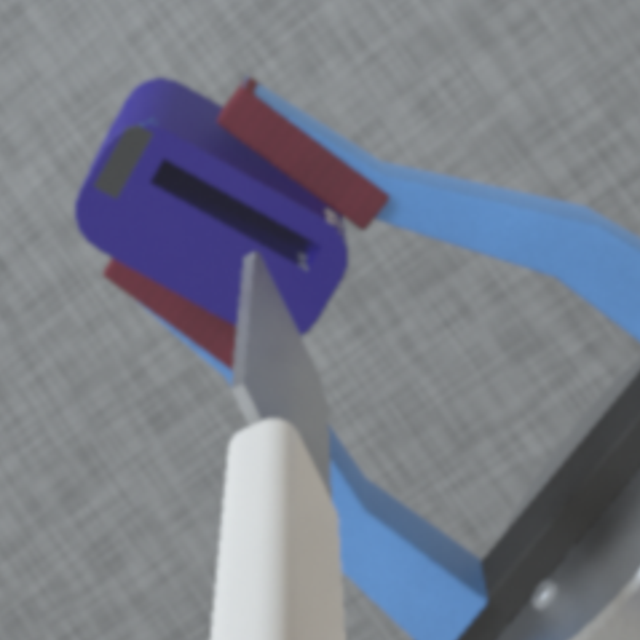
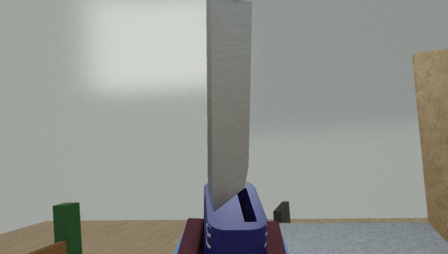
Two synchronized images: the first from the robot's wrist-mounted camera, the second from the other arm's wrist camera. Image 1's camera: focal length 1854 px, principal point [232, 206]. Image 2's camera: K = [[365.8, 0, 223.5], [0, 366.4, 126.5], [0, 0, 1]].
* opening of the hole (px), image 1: [236, 214]
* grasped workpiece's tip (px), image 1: [286, 313]
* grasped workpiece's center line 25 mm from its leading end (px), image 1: [285, 367]
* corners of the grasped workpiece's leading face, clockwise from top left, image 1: [254, 254], [259, 252], [317, 371], [313, 374]
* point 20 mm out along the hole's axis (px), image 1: [233, 245]
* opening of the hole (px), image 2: [245, 203]
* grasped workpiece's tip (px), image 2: [229, 198]
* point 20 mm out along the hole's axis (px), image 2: [247, 154]
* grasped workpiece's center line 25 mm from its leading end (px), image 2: [230, 128]
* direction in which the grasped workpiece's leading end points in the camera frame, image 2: [0.00, 0.96, 0.26]
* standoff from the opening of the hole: 8.6 mm
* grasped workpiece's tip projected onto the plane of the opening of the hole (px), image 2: [228, 221]
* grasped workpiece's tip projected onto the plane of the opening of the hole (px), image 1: [285, 298]
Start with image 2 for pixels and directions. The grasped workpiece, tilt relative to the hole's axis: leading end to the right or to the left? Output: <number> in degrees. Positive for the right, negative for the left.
1.3
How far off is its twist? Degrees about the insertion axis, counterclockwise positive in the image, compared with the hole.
-34.9
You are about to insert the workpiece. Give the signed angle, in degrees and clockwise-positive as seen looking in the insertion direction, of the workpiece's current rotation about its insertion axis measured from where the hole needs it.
+34.9°
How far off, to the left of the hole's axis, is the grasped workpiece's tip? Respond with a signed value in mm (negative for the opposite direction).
5.8
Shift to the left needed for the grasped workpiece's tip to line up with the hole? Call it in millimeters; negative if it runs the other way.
-5.8
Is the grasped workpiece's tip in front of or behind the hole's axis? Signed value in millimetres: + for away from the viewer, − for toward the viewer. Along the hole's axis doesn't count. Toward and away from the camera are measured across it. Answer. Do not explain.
-14.2
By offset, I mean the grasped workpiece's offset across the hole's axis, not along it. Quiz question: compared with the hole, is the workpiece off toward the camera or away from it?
Toward it
